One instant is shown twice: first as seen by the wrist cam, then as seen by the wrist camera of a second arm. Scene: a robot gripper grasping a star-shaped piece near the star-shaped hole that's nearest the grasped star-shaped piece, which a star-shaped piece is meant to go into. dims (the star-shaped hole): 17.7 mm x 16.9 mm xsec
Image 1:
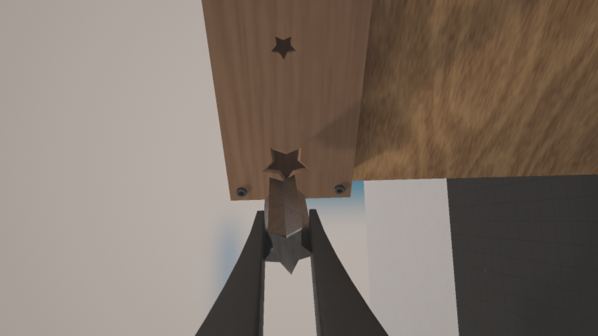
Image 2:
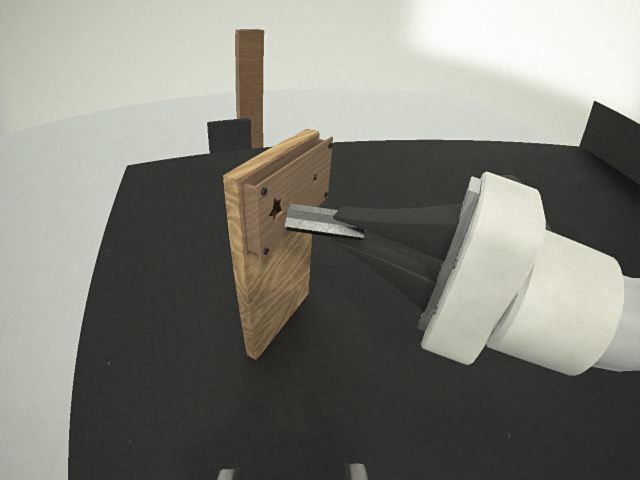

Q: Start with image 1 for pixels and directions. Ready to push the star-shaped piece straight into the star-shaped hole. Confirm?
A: No. Tilt the star-shaped piece's tail end 20.1° away from the camera, pivoting on its tip. Turn it 4.7° clockwise, as seen from its tail end. Shift the star-shaped piece 1.3 mm right and 5.7 mm toward the camera. Then guide it straight in.
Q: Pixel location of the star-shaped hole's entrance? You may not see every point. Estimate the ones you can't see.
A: (286, 164)
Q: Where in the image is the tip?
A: (283, 191)
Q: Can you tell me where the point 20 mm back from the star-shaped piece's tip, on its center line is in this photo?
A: (285, 211)
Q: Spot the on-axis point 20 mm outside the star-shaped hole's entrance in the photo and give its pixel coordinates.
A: (287, 196)
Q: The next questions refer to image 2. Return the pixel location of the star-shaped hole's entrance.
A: (277, 209)
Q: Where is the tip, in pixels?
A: (287, 217)
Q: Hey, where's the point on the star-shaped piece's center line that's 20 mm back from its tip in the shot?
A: (319, 221)
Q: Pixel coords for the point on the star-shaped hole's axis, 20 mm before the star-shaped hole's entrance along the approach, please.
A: (304, 219)
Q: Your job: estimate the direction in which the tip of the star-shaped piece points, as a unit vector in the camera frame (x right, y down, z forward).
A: [-0.99, -0.14, 0.05]
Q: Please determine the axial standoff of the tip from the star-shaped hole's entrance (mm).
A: 10.9
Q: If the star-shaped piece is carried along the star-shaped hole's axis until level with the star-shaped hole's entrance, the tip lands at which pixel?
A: (272, 211)
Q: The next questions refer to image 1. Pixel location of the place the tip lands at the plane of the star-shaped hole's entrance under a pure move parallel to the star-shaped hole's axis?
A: (283, 174)
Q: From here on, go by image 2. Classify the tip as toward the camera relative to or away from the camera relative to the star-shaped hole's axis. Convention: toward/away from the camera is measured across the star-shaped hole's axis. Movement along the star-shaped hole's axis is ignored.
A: Toward
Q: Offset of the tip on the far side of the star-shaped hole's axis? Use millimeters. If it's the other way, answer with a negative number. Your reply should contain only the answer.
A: -5.3
